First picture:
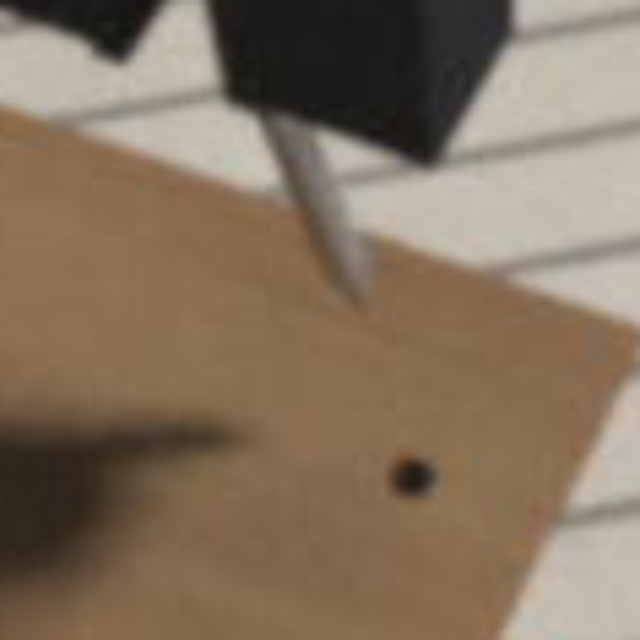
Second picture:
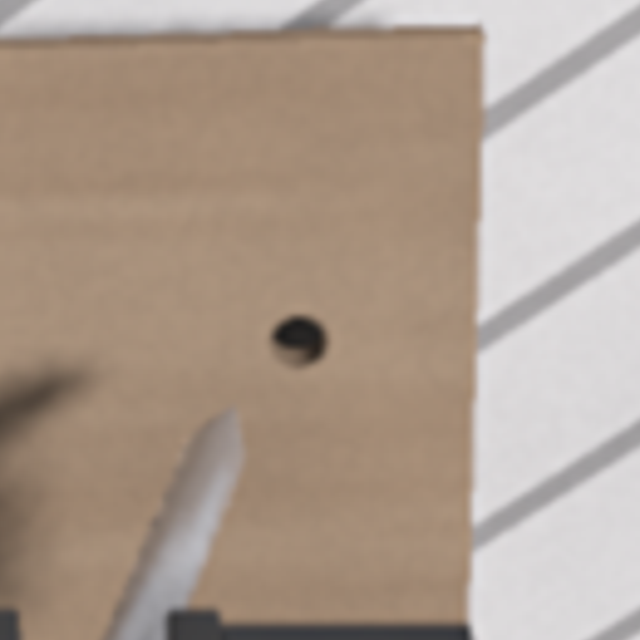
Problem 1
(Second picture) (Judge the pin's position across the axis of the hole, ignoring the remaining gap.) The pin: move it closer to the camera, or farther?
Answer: Farther
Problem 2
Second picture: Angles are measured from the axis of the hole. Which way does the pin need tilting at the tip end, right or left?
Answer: Left
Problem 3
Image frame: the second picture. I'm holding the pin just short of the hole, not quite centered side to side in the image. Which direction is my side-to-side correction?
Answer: Rightward.
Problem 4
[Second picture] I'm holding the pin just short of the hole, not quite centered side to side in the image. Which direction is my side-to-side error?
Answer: Leftward.
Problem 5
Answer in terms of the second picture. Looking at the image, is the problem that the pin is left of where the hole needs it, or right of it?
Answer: It's left of it.
